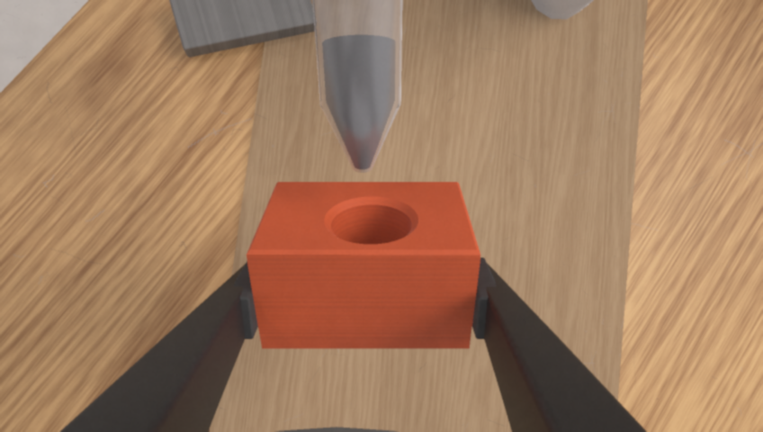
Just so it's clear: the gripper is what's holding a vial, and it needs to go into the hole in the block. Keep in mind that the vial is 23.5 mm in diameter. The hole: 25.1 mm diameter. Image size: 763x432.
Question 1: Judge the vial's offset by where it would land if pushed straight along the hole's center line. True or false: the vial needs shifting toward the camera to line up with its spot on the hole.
True

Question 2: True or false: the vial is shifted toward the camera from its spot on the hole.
False

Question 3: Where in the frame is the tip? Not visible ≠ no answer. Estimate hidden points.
(362, 168)

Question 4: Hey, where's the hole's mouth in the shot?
(371, 218)

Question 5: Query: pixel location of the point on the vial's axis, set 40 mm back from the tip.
(358, 34)

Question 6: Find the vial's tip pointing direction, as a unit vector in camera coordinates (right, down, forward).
[0.01, 0.86, 0.52]

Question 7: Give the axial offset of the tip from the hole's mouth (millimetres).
12 mm

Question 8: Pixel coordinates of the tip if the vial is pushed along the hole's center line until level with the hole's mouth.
(363, 203)
